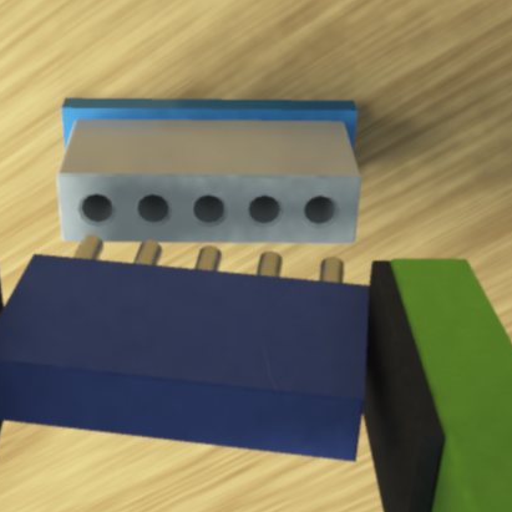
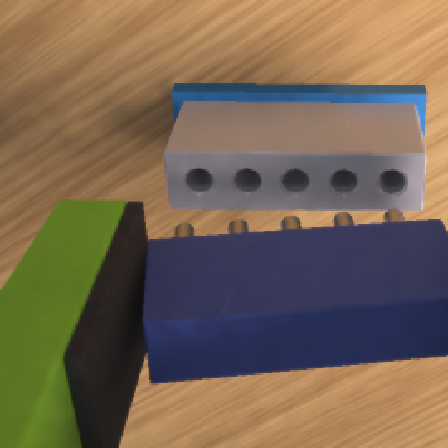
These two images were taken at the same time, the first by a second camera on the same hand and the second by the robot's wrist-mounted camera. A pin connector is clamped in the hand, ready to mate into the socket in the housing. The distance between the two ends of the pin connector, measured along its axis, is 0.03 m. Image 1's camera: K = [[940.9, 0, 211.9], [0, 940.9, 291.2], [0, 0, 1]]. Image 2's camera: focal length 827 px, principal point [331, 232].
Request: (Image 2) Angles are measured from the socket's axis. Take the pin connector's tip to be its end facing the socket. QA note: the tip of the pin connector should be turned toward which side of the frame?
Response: Right
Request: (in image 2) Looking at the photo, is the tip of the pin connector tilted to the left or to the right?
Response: To the left.
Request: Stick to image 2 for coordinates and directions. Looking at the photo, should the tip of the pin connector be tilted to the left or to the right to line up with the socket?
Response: To the right.
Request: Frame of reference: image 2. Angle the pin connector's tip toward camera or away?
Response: toward
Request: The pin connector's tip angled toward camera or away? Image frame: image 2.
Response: away
